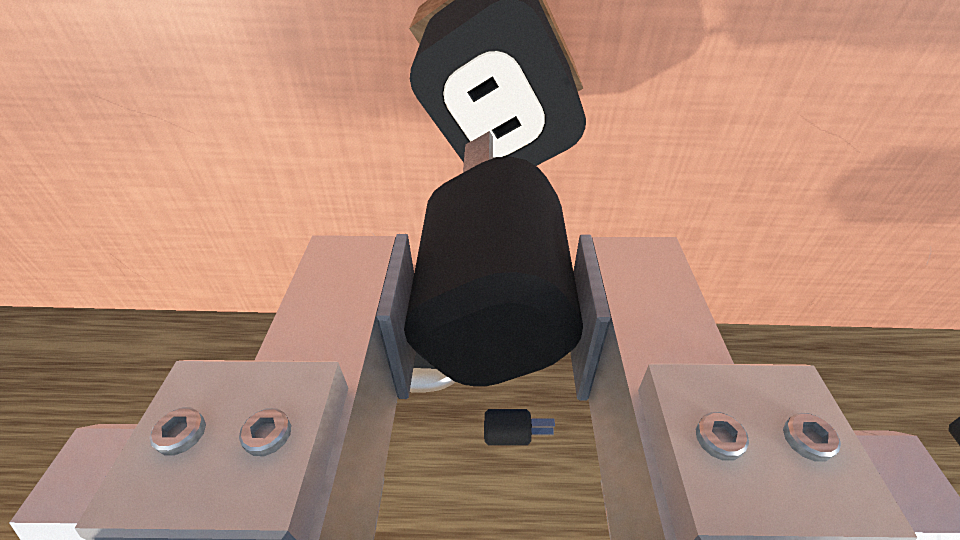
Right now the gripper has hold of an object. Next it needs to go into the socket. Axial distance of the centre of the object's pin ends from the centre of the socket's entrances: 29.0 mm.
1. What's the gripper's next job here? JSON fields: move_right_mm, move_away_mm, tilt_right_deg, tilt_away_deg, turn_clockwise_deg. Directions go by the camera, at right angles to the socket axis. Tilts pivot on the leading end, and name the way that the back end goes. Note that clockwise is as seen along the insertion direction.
{"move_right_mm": 0.3, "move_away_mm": 0.4, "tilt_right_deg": 0, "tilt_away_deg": 0, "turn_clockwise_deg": 0}

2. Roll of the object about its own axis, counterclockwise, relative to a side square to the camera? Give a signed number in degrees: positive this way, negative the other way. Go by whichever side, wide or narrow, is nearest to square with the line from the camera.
31.3

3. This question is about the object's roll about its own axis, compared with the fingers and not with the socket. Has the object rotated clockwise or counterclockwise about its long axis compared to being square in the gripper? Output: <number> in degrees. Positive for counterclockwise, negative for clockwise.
31.3
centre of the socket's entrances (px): [495, 109]
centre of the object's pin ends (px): [493, 161]
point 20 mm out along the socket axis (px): [495, 144]
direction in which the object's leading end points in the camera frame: [0.01, -0.70, 0.72]
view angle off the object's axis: 29.8°
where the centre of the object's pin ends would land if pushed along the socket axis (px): [494, 107]
